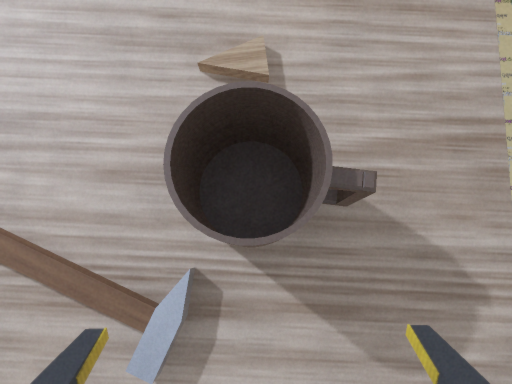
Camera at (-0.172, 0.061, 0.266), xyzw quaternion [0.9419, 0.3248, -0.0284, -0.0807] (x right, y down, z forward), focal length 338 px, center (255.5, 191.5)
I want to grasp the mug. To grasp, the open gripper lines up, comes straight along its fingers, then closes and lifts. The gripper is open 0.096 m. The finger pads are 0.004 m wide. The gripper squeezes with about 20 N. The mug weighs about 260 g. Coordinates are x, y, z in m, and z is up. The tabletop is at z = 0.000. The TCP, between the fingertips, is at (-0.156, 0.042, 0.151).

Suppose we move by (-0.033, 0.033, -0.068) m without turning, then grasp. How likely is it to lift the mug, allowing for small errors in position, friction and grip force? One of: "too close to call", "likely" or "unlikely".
unlikely

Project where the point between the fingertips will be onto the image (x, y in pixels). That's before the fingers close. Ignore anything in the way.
(246, 210)

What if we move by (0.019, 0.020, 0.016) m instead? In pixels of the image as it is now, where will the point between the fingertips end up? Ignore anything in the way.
(356, 331)

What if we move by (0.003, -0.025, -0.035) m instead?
(225, 366)
